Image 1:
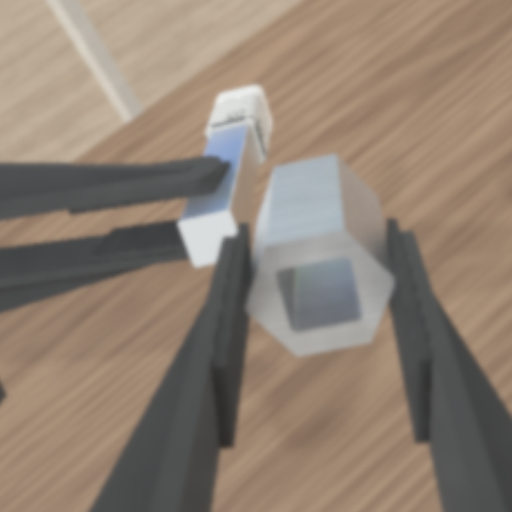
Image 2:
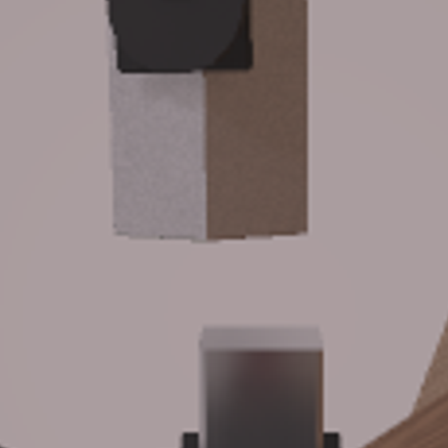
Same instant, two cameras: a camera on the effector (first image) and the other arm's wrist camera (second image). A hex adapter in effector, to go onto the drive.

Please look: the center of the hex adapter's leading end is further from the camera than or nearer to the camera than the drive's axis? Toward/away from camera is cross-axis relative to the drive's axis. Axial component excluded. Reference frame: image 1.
nearer

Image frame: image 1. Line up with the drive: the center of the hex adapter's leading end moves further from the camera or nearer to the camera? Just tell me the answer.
further

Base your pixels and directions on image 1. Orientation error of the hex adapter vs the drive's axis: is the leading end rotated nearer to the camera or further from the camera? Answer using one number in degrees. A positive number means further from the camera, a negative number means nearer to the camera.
1

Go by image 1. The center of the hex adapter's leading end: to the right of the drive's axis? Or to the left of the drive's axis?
right

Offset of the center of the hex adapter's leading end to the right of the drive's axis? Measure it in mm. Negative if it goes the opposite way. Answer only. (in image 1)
23

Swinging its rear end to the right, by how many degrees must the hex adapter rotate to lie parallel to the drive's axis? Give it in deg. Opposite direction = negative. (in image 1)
0

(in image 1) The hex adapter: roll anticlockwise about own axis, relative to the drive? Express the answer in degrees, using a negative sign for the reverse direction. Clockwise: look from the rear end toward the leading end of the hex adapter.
-2
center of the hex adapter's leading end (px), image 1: (317, 208)
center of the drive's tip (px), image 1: (211, 239)
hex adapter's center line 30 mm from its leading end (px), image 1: (319, 282)
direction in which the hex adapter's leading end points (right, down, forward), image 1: [-0.01, -0.37, 0.93]
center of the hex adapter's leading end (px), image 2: (214, 229)
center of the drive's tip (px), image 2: (261, 337)
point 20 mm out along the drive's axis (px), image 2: (261, 146)
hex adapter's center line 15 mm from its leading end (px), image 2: (212, 108)
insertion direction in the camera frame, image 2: [0.00, 0.98, 0.19]
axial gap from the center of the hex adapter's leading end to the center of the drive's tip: 8 mm
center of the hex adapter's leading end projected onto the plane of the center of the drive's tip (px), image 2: (215, 294)
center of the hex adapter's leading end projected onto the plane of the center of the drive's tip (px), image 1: (317, 191)
